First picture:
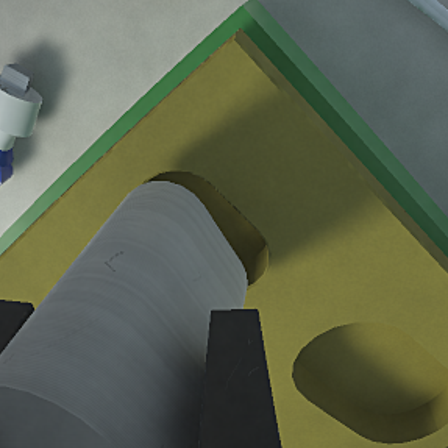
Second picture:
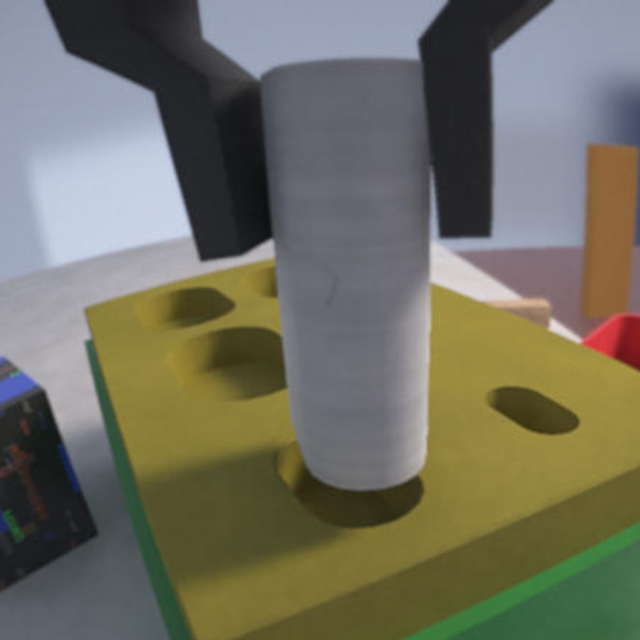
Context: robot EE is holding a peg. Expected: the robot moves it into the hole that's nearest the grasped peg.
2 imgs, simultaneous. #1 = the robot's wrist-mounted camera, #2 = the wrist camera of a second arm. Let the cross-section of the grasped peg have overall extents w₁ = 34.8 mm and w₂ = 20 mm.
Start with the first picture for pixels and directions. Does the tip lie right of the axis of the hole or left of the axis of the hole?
left
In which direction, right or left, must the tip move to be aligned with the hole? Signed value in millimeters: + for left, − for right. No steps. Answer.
-2.8
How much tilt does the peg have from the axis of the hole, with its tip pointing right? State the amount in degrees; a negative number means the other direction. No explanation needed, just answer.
3
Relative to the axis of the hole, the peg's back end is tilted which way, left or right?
left
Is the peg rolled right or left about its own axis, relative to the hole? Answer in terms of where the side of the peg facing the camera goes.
right
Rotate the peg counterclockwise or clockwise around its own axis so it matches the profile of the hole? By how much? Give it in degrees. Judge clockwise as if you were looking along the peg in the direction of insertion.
counterclockwise, 13°
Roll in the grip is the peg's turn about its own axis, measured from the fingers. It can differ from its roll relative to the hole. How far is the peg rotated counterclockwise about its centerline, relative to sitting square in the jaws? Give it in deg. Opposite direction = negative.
27
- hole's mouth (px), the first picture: [202, 235]
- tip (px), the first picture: [183, 252]
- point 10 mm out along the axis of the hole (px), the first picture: [195, 257]
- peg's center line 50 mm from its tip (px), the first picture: [108, 425]
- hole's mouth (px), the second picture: [343, 471]
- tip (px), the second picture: [354, 433]
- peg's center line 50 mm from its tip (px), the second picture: [340, 139]
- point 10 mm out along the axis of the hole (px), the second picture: [338, 423]
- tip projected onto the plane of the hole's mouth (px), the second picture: [357, 473]
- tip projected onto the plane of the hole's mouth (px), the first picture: [189, 233]
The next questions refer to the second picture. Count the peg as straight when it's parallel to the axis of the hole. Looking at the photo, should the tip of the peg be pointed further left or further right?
It should be pointed further right.
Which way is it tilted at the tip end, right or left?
left
